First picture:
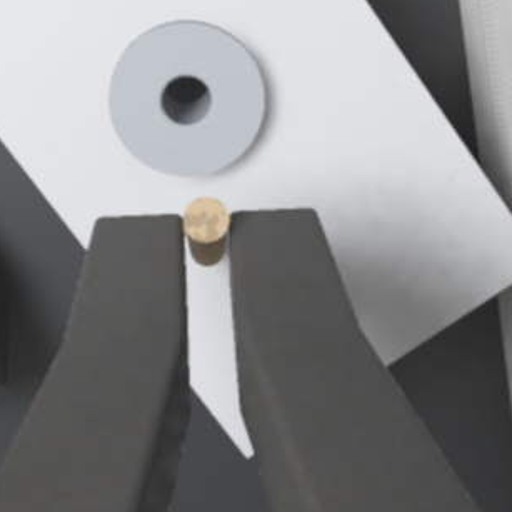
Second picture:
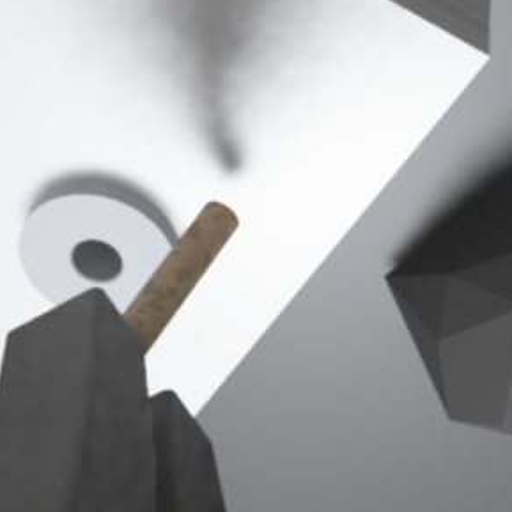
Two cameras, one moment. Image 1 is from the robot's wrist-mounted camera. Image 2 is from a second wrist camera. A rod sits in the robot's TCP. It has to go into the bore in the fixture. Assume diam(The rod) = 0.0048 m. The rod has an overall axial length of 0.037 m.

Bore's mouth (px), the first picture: (186, 100)
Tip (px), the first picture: (207, 248)
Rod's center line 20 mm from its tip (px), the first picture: (206, 234)
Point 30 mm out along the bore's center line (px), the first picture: (186, 151)
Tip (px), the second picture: (221, 215)
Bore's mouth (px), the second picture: (96, 261)
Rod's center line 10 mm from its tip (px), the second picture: (179, 273)
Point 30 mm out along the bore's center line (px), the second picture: (30, 429)
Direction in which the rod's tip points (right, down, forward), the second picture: [0.53, -0.68, 0.50]
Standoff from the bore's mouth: 0.003 m
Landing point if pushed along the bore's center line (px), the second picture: (225, 203)
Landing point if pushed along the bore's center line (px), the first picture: (207, 243)

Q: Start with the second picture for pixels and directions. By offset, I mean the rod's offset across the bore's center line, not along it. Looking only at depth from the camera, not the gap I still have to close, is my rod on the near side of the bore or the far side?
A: It's on the near side.

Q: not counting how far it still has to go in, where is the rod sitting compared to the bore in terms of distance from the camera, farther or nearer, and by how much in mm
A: nearer, 16 mm

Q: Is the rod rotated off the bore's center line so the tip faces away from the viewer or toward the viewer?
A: Toward

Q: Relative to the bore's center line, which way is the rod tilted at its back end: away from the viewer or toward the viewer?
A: Away

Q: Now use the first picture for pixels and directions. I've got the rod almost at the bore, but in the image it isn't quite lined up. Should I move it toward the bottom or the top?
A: top

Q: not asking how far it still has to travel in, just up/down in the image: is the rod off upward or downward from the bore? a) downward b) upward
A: a
